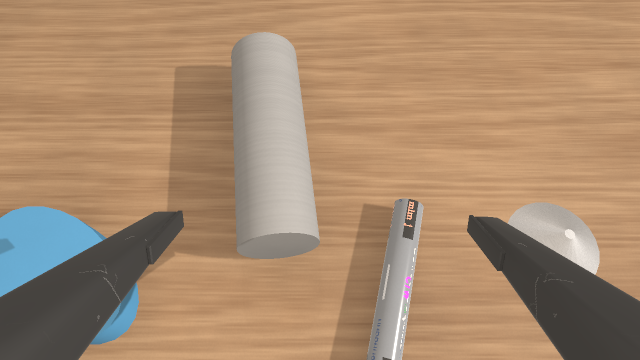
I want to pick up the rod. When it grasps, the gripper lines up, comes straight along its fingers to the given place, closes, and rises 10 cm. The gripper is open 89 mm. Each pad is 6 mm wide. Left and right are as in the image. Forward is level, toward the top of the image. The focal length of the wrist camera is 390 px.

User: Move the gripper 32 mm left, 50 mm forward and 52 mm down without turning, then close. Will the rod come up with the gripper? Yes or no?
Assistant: No

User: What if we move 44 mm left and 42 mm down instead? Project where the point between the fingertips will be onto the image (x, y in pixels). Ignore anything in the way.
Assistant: (216, 257)

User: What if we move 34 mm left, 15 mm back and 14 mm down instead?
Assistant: (221, 278)

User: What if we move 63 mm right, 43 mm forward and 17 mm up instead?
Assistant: (519, 75)

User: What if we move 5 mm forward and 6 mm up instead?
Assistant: (324, 198)
